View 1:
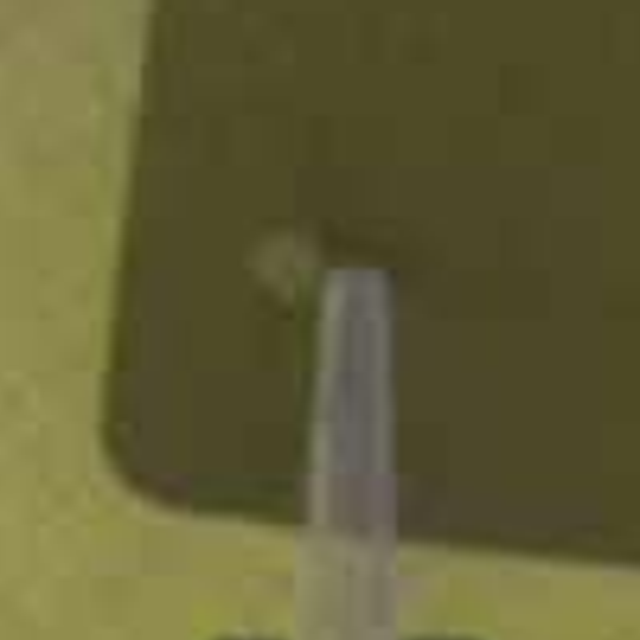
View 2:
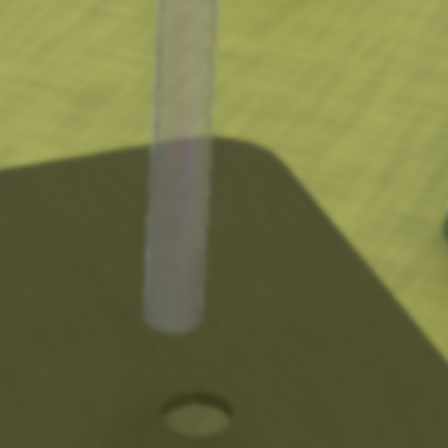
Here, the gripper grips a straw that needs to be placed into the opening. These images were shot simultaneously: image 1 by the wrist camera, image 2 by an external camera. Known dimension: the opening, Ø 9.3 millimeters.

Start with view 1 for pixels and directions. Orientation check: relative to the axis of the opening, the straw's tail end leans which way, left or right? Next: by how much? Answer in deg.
left, 1°
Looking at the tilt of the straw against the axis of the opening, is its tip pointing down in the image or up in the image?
up
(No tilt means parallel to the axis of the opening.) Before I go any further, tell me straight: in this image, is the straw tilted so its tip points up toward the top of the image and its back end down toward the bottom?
Yes
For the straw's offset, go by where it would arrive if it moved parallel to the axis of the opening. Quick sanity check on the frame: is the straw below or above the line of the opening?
Below
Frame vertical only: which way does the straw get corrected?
Toward the top
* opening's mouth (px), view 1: (286, 268)
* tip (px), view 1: (355, 293)
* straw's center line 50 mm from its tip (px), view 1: (352, 435)
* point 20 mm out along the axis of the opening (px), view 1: (281, 308)
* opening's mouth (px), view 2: (197, 413)
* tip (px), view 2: (173, 316)
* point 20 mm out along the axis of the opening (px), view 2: (199, 280)
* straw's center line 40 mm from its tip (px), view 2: (186, 41)
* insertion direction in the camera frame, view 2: [0.01, 0.91, 0.41]
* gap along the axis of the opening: 9 mm
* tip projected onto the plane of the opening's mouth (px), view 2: (172, 375)
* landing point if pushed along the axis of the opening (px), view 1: (354, 276)
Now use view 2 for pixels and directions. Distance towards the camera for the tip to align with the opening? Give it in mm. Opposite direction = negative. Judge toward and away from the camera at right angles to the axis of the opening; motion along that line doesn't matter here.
8
